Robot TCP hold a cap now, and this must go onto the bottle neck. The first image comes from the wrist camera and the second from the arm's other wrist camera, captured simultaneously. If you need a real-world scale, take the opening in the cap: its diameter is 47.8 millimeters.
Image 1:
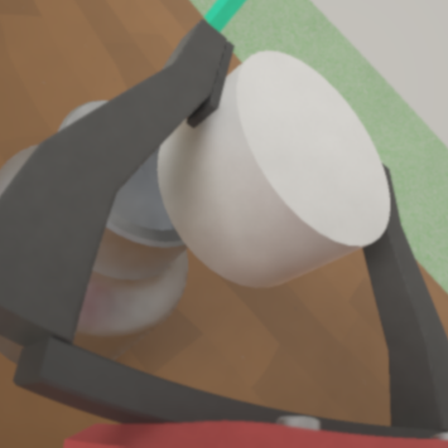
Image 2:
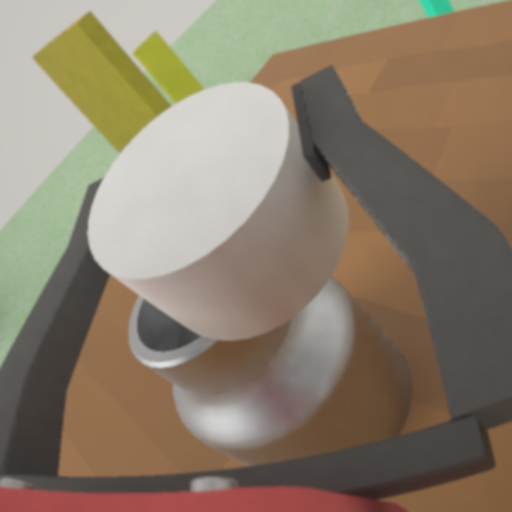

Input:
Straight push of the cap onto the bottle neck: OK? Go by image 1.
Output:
Not yet. Tilt the cap's rear end 8° to the left and 7° further from the camera, pivoting on its leading end. Move the cap 24.4 mm to the left and 10.6 mm nearer to the camera. Then slide it straight on.

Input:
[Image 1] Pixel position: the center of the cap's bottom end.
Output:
(240, 195)

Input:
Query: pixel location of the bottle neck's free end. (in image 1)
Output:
(141, 165)

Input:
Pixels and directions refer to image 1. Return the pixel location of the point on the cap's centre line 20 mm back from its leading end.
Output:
(291, 162)

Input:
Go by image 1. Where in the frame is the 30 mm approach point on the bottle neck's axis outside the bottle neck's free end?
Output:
(204, 86)

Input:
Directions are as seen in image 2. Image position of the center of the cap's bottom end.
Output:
(250, 243)

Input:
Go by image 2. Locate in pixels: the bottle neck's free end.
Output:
(186, 293)

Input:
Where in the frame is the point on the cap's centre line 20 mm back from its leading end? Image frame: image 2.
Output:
(205, 198)

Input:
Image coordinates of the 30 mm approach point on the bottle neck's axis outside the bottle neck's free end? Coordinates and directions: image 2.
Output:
(111, 226)

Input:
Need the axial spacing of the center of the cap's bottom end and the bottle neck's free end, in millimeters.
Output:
6.8

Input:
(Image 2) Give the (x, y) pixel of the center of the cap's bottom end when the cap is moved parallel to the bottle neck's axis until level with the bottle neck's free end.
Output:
(265, 259)

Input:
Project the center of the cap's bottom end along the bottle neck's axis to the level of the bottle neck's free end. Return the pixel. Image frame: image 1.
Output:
(226, 209)
